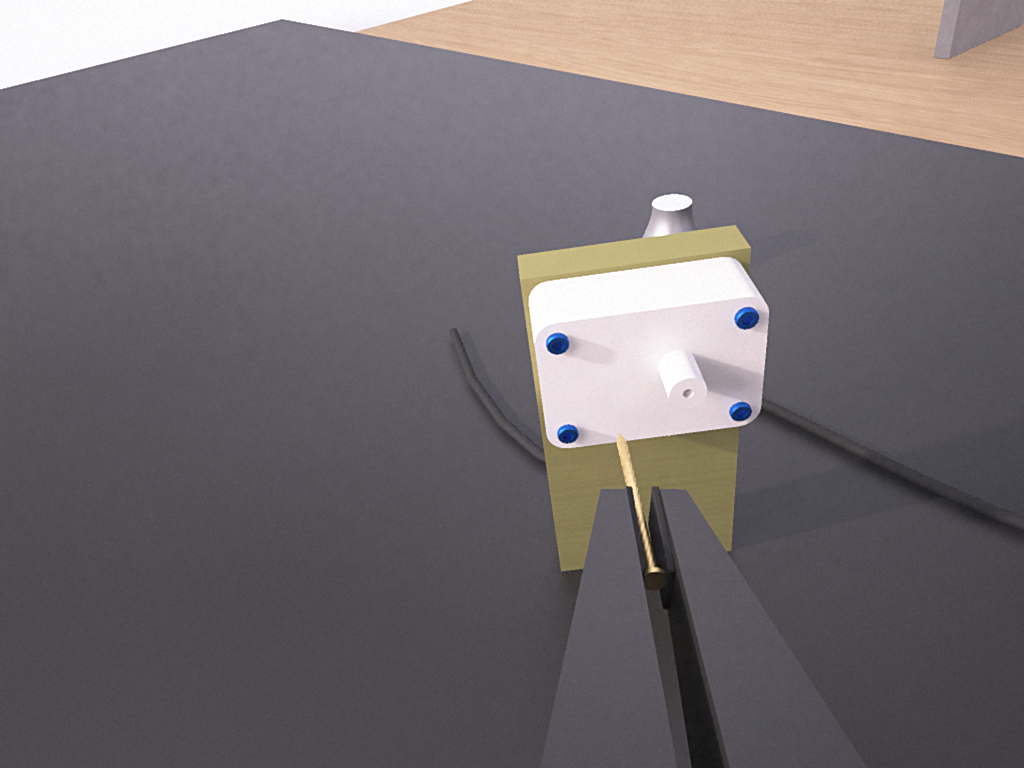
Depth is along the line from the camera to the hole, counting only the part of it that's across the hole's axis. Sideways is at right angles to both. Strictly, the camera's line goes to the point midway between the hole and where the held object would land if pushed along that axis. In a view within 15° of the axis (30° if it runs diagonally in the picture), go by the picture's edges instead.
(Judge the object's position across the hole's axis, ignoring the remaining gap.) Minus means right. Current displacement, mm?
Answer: 17.7 mm
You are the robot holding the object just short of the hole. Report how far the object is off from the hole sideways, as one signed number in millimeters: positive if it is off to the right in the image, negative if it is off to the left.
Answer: -17.7 mm
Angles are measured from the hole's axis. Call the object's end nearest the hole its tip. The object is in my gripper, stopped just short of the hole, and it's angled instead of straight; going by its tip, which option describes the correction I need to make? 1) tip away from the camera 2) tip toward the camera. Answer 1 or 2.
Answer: 2
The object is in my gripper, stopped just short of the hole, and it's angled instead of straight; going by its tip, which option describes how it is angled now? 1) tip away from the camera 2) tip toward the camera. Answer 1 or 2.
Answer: 1
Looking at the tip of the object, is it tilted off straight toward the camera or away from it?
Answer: Away
